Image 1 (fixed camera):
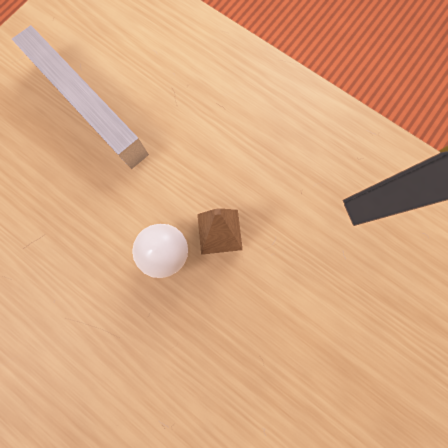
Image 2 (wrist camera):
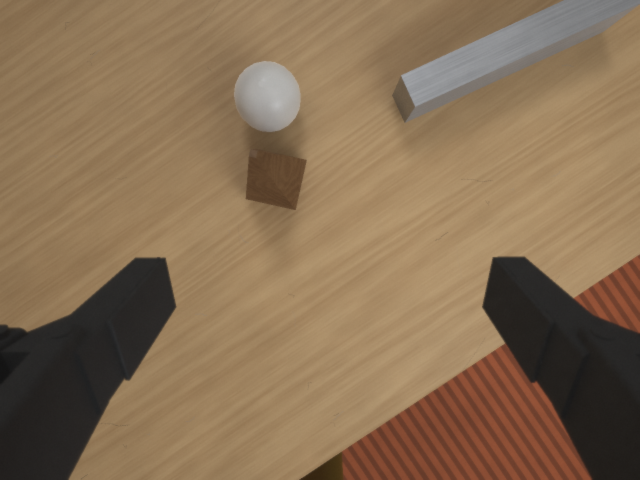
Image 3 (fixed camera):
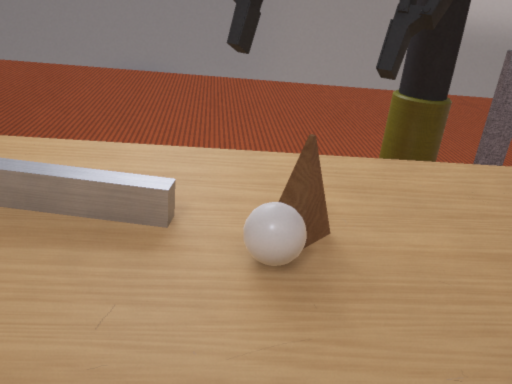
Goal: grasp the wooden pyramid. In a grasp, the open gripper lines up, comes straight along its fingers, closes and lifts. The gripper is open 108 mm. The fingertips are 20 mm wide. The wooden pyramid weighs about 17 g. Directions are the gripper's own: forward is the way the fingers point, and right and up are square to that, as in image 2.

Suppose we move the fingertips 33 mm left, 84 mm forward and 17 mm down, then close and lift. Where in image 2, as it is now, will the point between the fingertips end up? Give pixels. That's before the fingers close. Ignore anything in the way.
(269, 230)

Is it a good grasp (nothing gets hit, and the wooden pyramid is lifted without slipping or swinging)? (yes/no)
no

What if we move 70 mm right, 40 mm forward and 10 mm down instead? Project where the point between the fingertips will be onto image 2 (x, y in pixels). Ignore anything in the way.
(484, 253)

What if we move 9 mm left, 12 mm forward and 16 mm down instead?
(304, 301)
